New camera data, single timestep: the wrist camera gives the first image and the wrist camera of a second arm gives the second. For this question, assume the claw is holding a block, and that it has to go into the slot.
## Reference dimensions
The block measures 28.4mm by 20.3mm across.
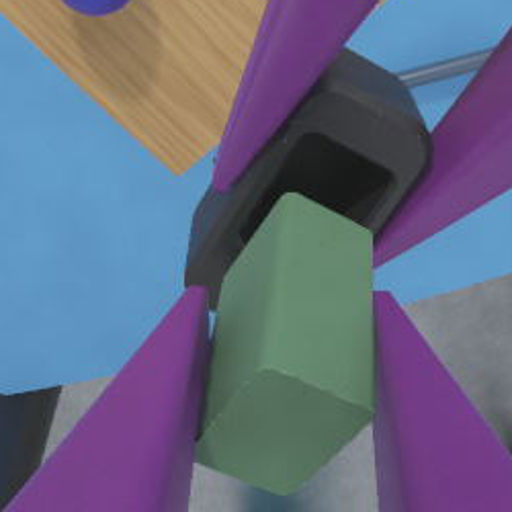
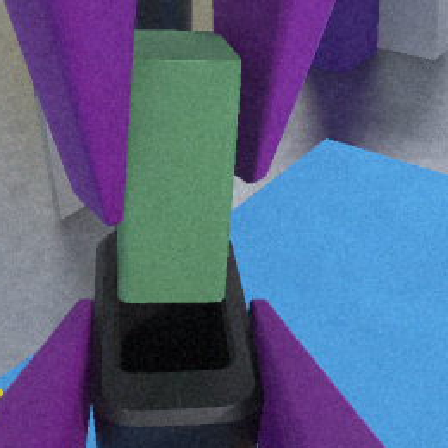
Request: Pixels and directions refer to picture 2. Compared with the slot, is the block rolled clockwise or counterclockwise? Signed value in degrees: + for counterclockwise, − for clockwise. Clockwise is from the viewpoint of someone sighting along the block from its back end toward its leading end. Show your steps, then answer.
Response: Across its leading end, its midline runs from (117, 266) to (216, 265)
Matched to the slot, that would run from (117, 265) to (216, 265)
So it's rolled about 1° counterclockwise
Final answer: 1
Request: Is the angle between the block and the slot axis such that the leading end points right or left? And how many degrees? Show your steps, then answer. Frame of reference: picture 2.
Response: Leading end at (167, 266)
30 mm back along its center line: (172, 127)
If it were straight, that would be at (167, 135)
The difference has a component of 4.9 px right
At about 5.39 px/mm, that's 4.9 / 5.39 = 0.9 mm
Its back end leans asin(0.9 / 30) = 2° that way, so its leading end points left
Final answer: left, 2 deg
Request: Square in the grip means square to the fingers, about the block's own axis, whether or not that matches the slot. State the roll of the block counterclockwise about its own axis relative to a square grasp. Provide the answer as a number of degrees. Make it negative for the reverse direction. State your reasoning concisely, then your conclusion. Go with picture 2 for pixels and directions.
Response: Across its leading end, its midline runs from (117, 266) to (216, 265)
Square in the fingers, that would run from (124, 278) to (207, 254)
So it's rolled about 29° clockwise
Final answer: -29
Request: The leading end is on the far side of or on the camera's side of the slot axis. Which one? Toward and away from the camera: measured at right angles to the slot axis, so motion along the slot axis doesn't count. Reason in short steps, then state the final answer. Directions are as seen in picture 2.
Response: Picture 2: leading end at (167, 266), slot at (170, 315)
Picture 1: leading end at (296, 259), slot at (315, 211)
Let g be the gap along the axis, d the offset away from picture 2's camera, and s the offset to the right in picture 2
s ≈ -0.8 mm
In picture 2 it looks 10.3 mm out along the axis: 0.74 g + 0.67 d = 10.3
In picture 1 it looks -5.0 mm across the axis (right is positive): -0.66 d - 0.75 s = -5.0
Solving: g = 6.2 mm, d = 8.5 mm
Final answer: far side
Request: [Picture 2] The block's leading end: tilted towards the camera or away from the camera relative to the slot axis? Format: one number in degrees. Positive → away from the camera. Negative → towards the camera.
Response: -8
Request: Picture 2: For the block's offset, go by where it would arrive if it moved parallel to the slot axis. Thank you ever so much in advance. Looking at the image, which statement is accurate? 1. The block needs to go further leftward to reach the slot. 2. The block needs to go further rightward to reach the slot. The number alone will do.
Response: 2
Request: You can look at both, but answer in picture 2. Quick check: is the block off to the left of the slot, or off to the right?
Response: It's off to the left.
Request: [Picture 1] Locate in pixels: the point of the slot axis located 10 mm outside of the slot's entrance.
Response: (318, 237)
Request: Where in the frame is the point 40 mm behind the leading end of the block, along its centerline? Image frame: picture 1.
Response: (279, 410)
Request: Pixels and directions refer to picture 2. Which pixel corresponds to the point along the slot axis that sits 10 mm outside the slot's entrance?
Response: (171, 277)
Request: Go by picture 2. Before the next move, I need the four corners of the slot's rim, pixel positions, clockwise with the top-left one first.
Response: (118, 272), (214, 269), (232, 364), (118, 369)
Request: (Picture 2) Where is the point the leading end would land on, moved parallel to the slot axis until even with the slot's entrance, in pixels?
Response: (167, 288)
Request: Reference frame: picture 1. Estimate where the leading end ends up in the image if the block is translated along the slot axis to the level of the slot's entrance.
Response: (294, 243)
